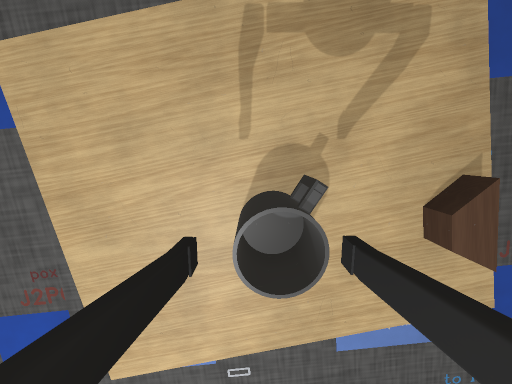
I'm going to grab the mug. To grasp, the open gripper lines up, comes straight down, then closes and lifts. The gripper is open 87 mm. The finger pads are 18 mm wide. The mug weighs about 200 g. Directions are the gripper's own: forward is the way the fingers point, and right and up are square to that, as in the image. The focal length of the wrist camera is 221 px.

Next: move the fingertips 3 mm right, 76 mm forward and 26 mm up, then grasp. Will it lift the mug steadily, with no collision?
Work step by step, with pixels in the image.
Open fingertips: (220, 188) and (314, 188)
Their height above the table: 49 mm
Way in: a finger hits the mug at (321, 192).
Answer: No

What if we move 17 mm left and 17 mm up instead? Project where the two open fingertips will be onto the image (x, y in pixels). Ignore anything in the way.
(166, 223) and (314, 222)

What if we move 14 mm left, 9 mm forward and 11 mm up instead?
(178, 228) and (315, 227)
